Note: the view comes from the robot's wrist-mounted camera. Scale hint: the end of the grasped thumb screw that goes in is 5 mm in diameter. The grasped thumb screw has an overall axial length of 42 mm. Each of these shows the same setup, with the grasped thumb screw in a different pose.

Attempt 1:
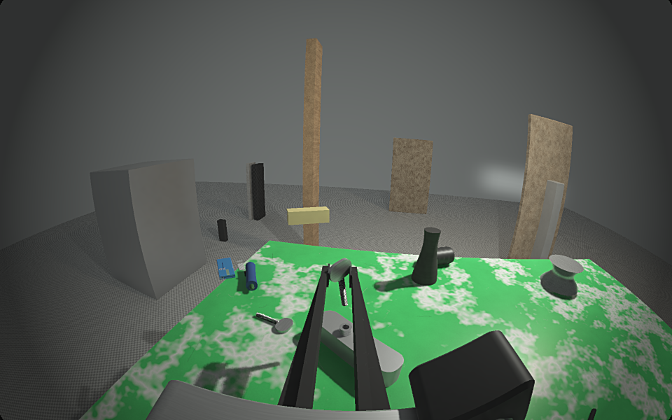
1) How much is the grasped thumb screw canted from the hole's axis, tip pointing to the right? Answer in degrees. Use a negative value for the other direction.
7.7
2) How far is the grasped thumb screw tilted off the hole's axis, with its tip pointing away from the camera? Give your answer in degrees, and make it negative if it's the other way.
7.1
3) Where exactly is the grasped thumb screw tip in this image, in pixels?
(344, 304)

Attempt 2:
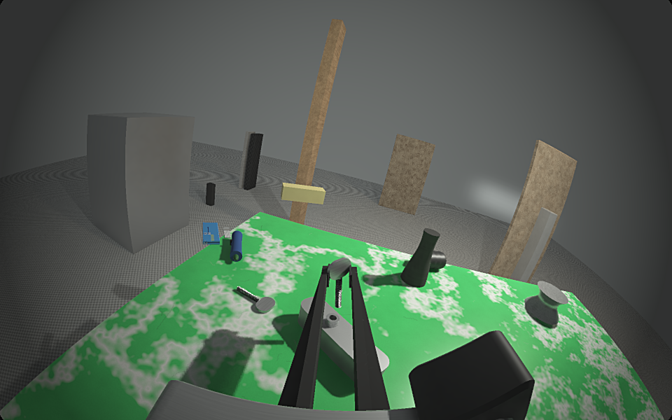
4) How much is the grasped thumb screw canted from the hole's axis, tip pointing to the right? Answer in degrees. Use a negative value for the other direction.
11.4
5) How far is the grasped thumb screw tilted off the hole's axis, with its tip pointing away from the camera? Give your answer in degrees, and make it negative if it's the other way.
-1.4
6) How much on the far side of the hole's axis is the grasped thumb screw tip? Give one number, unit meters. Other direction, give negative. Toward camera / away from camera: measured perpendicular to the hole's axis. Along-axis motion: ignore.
0.004
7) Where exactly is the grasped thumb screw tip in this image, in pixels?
(338, 306)

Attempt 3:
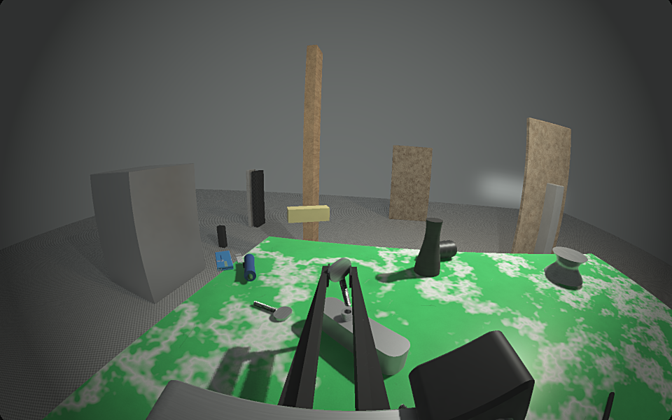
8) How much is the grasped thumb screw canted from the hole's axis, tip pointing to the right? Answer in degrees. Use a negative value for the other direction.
12.3
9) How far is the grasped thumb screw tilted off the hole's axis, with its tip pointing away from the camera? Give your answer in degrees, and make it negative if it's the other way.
7.8
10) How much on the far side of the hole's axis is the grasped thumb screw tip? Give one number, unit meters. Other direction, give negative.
0.000
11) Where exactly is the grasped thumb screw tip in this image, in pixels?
(347, 304)

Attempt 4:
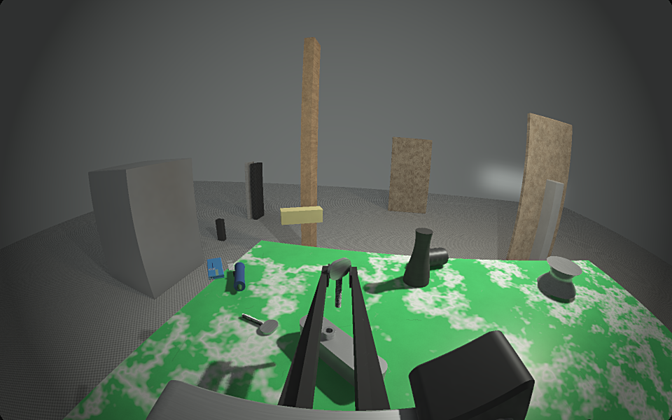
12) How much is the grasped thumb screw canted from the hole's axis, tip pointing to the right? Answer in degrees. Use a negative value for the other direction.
-0.2
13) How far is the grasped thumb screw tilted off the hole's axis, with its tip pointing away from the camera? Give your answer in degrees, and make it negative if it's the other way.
0.5
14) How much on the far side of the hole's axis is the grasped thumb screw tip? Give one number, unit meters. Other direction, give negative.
0.003
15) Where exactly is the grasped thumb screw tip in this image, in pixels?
(337, 306)

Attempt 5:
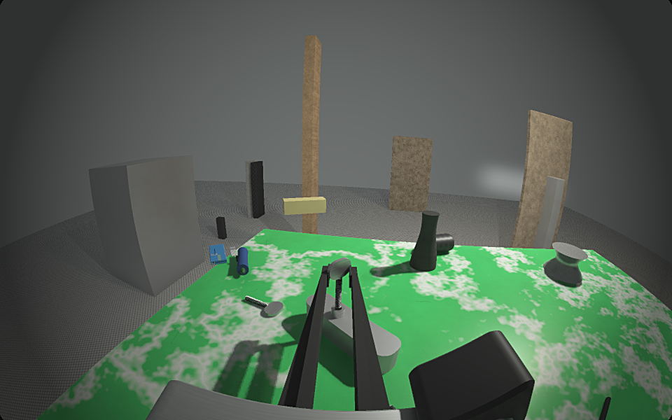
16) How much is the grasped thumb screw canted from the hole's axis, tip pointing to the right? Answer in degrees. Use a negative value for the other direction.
0.0
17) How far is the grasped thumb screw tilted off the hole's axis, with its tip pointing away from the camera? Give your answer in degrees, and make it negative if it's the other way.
0.0
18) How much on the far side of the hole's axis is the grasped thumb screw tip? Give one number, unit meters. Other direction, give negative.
0.000
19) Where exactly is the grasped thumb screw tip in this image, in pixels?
(338, 306)

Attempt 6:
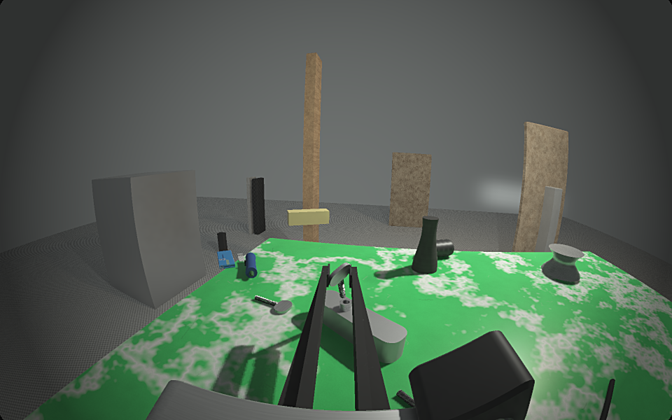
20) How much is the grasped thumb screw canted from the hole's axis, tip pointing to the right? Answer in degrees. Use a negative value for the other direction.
4.5
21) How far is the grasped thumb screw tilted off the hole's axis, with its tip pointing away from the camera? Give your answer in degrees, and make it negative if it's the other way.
31.9
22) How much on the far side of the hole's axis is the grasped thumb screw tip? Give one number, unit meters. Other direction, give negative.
0.003
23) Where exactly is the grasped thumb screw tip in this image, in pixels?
(342, 295)

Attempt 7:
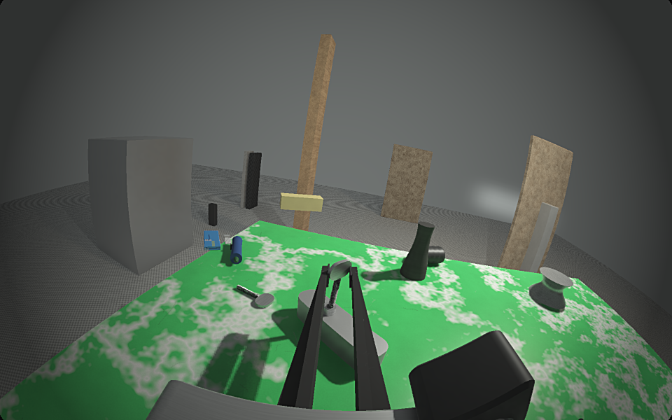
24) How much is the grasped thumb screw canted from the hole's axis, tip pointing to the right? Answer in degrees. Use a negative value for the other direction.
-2.4
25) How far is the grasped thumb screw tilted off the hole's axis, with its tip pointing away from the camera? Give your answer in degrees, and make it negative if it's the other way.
5.2
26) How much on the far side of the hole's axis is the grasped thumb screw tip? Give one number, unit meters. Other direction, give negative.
-0.001
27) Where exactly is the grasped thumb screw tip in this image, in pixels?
(331, 304)

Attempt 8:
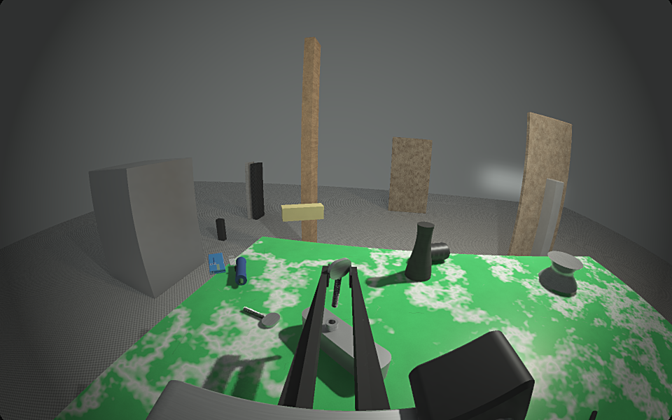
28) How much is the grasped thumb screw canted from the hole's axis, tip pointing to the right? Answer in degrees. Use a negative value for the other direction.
-4.8
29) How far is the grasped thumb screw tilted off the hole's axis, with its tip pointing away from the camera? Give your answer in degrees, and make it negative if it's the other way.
0.1
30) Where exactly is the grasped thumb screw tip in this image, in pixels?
(334, 306)
